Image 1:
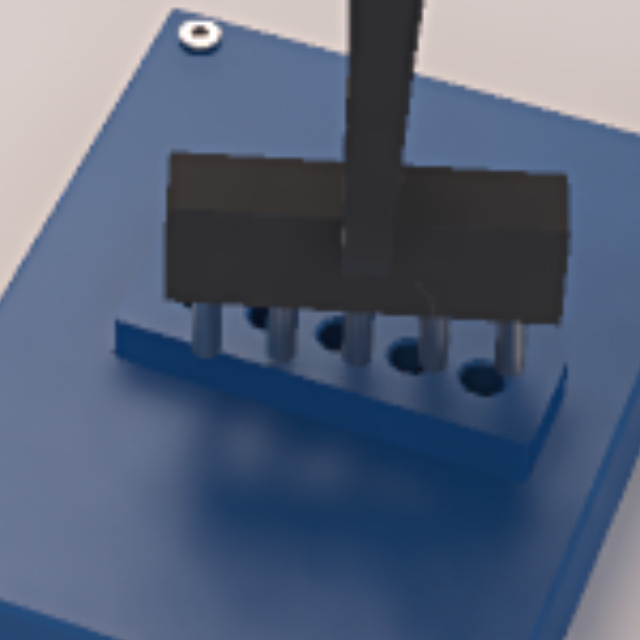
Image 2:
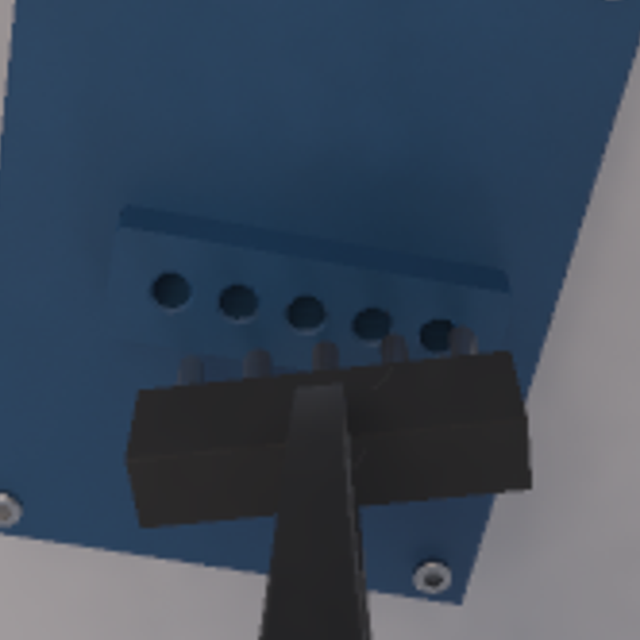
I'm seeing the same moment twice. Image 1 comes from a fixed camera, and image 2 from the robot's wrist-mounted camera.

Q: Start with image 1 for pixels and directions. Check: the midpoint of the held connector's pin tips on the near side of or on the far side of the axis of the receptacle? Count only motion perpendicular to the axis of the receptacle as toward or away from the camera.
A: Near side
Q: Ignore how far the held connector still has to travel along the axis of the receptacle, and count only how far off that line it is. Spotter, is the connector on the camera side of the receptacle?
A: Yes
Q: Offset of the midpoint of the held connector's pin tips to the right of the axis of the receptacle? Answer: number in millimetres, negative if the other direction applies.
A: +1.9
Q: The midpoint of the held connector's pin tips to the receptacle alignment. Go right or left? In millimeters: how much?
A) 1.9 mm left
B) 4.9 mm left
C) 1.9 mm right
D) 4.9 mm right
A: A
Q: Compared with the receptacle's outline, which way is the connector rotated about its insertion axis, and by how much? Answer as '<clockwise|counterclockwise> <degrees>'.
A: counterclockwise 18
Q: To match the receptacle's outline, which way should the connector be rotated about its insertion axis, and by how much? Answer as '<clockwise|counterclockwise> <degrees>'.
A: clockwise 18
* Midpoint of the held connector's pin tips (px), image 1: (356,357)
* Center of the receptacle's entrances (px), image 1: (339,334)
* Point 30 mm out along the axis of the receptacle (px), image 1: (352,128)
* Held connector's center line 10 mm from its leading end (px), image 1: (361,290)
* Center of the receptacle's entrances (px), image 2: (305,315)
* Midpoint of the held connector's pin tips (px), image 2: (325,352)
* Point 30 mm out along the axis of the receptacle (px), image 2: (306,467)
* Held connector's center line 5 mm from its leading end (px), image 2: (326,375)
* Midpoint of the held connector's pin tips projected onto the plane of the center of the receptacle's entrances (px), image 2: (325,346)
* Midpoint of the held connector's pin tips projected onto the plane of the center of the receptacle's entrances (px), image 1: (356,365)
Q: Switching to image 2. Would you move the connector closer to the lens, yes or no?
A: Yes
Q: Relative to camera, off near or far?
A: Far
